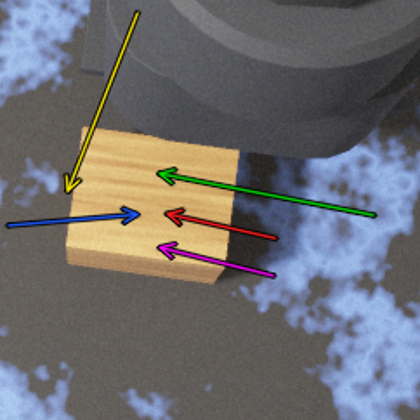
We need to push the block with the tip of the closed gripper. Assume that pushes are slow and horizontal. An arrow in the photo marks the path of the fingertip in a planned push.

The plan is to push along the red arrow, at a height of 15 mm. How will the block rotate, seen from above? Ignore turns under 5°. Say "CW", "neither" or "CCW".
neither
